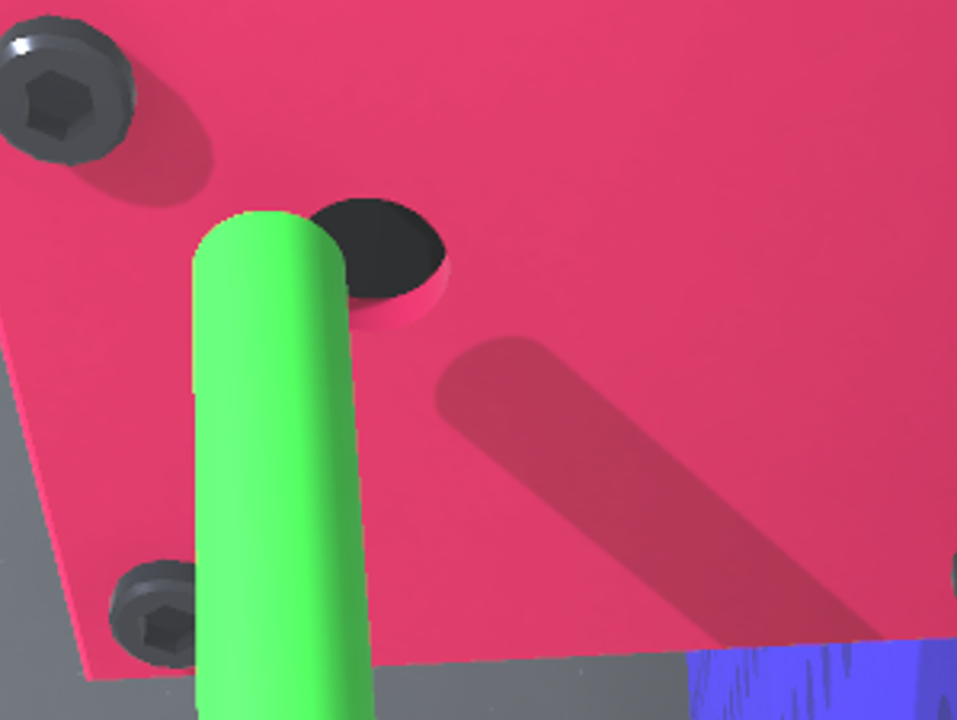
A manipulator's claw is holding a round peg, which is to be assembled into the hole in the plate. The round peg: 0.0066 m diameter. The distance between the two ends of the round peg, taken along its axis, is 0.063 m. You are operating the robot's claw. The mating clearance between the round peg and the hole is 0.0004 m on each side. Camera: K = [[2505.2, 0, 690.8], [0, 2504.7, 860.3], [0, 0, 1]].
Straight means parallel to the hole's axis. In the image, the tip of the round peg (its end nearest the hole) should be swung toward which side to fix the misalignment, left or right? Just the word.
right
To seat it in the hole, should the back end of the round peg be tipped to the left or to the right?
left
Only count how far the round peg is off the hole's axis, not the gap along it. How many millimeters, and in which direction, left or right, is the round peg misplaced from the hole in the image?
4.4 mm, left
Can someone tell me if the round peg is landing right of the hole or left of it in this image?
It's landing left of it.
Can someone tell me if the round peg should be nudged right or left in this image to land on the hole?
It should be nudged right.
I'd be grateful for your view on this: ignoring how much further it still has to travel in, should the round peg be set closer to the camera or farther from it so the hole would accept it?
farther
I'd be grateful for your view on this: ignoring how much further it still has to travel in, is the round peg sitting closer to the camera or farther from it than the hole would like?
closer
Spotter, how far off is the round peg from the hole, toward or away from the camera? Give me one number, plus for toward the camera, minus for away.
+3.0 mm
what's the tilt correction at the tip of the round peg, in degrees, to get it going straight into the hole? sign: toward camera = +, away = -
-4.0°
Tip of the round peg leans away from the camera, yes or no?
No
